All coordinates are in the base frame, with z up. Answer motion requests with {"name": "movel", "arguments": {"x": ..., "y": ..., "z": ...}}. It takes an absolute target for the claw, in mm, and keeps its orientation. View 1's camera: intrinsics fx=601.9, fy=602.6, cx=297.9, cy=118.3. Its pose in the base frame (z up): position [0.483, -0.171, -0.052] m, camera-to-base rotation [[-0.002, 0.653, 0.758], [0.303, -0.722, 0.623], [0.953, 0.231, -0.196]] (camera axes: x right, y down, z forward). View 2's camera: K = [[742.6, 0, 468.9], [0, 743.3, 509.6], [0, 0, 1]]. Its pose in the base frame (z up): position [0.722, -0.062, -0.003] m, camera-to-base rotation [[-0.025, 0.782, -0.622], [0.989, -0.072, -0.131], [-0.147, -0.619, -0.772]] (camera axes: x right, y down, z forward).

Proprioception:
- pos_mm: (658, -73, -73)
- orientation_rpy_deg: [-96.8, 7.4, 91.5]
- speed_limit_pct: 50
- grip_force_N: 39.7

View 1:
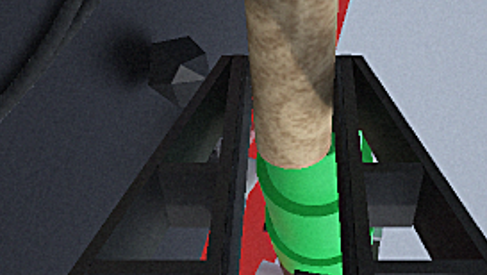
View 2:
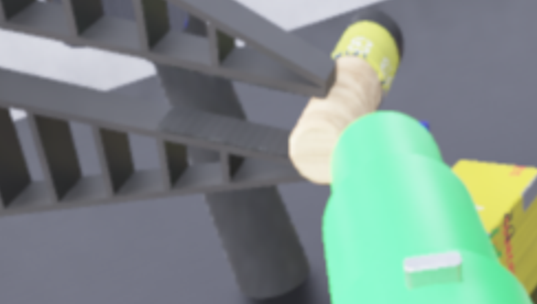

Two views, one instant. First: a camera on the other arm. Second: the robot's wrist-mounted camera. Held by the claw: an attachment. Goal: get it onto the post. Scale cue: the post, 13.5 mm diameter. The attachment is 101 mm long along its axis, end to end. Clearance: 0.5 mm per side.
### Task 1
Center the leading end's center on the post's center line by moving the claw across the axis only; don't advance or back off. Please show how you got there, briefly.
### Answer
Now at (658, -73, -73)
Move by (-1, -15, 2)
x: 658 - 1 = 657
y: -73 - 15 = -88
z: -73 + 2 = -71
Answer: {"name": "movel", "arguments": {"x": 657, "y": -88, "z": -71}}
